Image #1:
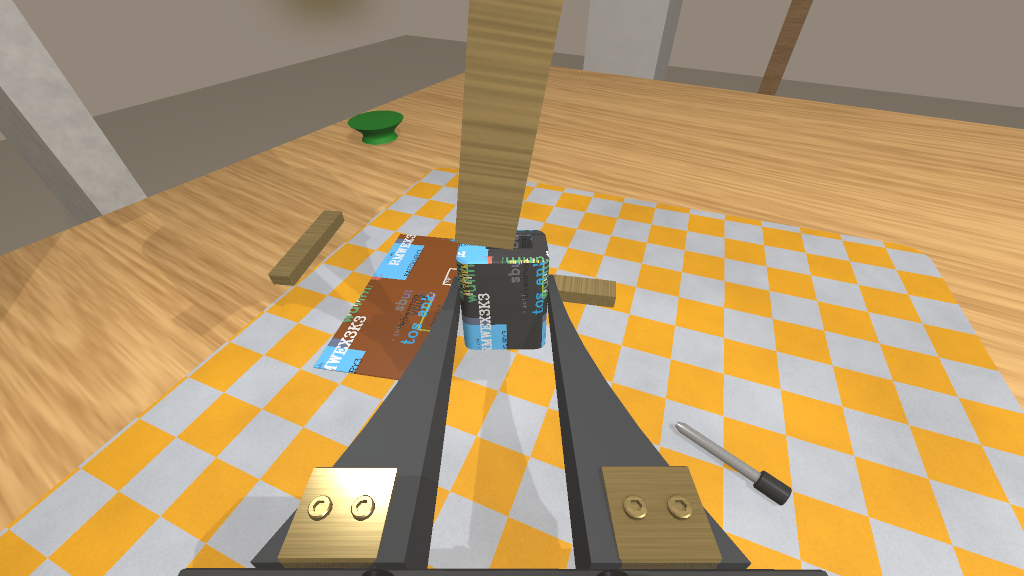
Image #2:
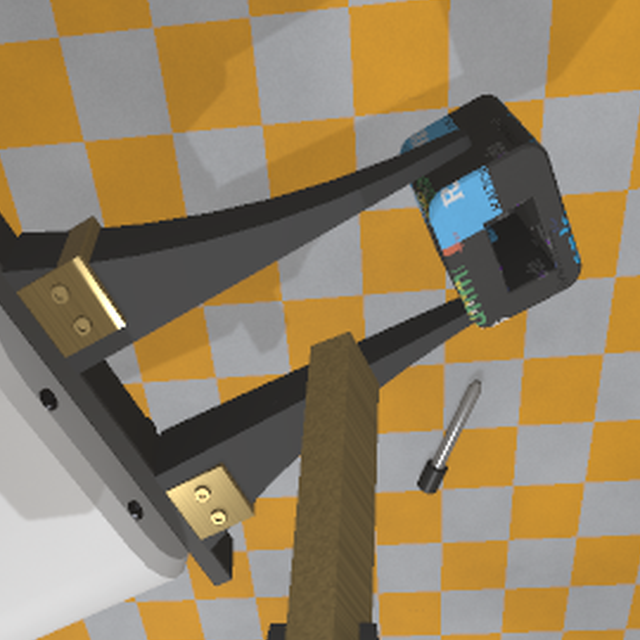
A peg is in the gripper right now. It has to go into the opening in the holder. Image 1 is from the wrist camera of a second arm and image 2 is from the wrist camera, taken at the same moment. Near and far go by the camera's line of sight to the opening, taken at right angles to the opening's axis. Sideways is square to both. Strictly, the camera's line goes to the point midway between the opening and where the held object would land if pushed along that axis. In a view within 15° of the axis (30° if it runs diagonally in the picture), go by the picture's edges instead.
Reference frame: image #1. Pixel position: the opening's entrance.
(509, 241)
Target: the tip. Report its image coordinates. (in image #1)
(484, 235)
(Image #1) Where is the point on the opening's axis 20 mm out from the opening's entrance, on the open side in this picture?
(508, 187)
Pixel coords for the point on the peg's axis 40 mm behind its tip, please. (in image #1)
(508, 57)
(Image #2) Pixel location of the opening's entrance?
(521, 246)
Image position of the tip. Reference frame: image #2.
(345, 364)
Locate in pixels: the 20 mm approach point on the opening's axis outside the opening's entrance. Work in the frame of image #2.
(547, 285)
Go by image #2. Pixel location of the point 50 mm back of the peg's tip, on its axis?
(334, 566)
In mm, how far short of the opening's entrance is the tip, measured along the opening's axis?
21.7 mm
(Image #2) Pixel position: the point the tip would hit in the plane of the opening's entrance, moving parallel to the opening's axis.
(333, 317)
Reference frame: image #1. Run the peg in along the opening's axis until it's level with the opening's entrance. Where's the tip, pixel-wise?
(488, 307)
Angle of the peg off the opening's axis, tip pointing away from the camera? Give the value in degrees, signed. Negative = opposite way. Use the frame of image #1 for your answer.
14
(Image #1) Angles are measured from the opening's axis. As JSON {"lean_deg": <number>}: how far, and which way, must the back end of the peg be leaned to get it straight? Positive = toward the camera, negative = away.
{"lean_deg": -14}
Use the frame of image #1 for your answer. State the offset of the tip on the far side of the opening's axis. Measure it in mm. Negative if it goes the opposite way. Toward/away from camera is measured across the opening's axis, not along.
-39.8
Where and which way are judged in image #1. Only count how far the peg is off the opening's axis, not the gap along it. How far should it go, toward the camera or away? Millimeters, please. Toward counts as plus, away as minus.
-39.8 mm
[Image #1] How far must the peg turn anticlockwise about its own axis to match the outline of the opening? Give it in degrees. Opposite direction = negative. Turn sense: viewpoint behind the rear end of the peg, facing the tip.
0
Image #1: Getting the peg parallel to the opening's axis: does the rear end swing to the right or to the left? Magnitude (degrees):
left, 9°
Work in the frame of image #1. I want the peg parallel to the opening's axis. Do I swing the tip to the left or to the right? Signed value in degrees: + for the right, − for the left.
9
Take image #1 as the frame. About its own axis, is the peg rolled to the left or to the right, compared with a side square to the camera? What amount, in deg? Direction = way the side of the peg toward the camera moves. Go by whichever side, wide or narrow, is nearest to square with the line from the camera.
right, 2°
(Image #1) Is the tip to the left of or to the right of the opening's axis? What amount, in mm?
left, 7.0 mm
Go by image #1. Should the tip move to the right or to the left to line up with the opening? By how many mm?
right, 7.0 mm
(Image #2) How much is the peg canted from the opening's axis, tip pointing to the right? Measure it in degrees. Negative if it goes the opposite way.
14
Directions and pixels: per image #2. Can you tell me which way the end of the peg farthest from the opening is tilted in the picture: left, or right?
Left
